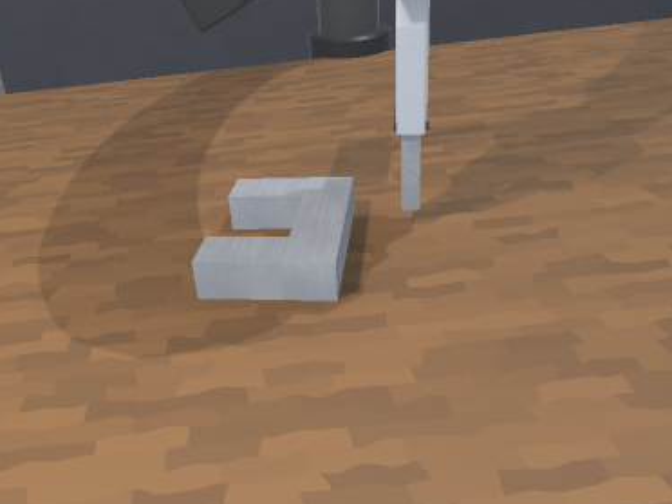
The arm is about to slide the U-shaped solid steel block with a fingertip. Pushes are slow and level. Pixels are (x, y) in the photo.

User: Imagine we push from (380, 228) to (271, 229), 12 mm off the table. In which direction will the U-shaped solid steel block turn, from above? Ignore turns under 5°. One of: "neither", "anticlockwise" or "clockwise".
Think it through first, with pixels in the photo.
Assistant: In the photo, it goes mostly left.
The center of mass is at (292, 232).
The push's line passes through the center of mass.
Pushing left, through the center of mass, slides it with almost no turn.
Answer: neither
